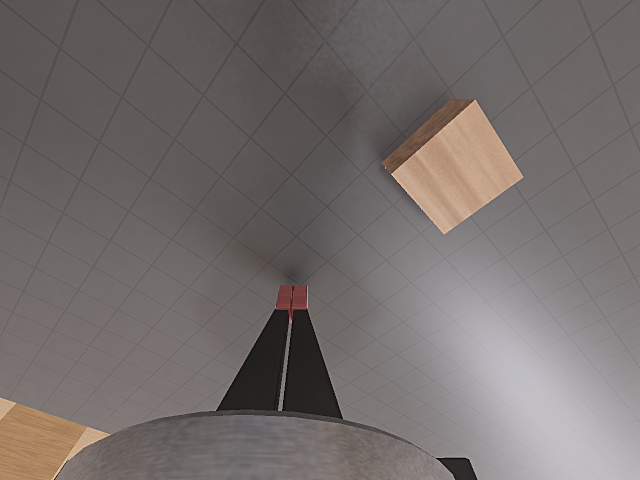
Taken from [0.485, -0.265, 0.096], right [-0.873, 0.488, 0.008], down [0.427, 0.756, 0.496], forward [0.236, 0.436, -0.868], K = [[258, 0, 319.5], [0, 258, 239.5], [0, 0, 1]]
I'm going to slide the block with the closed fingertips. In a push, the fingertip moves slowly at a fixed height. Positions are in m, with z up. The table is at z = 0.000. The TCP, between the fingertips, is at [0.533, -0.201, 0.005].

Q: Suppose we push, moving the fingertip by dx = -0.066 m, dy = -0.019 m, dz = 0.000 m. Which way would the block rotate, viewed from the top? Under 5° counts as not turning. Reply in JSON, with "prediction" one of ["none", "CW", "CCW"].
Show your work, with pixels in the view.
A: The push goes from [293, 292] to [418, 188].
In the view, it goes mostly right.
The center of mass is at [447, 169].
The push's line passes through the center of mass.
Pushing right, through the center of mass, slides it with almost no turn.
Answer: {"prediction": "none"}
